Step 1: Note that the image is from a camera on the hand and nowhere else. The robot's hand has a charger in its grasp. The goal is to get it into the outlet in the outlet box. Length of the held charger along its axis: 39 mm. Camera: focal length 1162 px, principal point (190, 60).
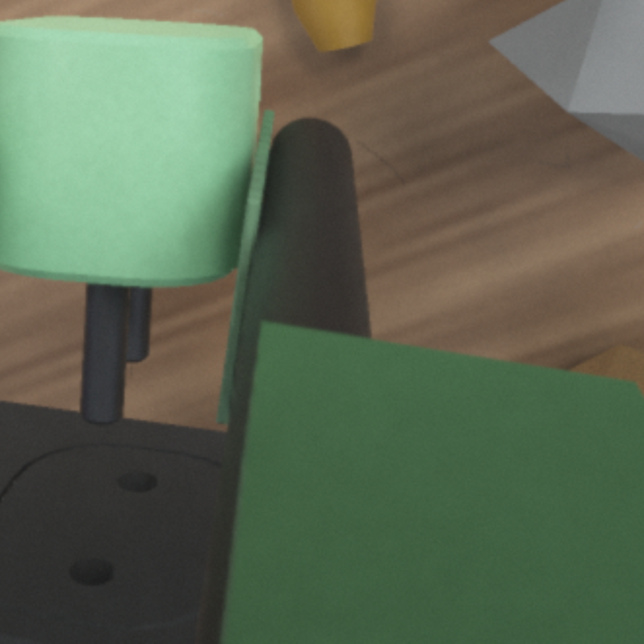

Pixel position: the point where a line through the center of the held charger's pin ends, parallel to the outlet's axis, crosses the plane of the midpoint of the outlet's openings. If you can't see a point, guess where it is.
(111, 536)

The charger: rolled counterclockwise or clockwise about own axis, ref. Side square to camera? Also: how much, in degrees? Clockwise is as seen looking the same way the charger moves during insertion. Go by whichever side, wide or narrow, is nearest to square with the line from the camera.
Clockwise, 8 degrees

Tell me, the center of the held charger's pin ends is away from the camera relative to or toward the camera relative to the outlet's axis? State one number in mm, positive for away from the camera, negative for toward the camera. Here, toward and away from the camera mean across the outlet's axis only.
-2.6

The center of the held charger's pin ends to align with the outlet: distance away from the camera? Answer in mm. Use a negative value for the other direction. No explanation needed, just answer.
2.6

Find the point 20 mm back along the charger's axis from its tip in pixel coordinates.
(126, 201)

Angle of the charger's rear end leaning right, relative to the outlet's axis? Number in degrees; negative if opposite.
1

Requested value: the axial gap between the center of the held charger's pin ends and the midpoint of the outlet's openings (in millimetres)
17.4 mm

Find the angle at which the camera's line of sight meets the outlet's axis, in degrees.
59 degrees

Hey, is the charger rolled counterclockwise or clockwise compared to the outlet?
Counterclockwise

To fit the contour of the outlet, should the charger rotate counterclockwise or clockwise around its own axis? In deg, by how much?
Clockwise, 6 degrees

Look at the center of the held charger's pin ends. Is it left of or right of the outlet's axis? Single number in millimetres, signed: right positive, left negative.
-0.6

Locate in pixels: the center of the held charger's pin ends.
(116, 386)

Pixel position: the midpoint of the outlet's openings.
(116, 523)

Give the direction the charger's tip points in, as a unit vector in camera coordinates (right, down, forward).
[-0.06, 1.00, 0.07]

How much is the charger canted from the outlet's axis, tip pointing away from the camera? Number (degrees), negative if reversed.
-5

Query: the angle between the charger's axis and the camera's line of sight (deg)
70 degrees
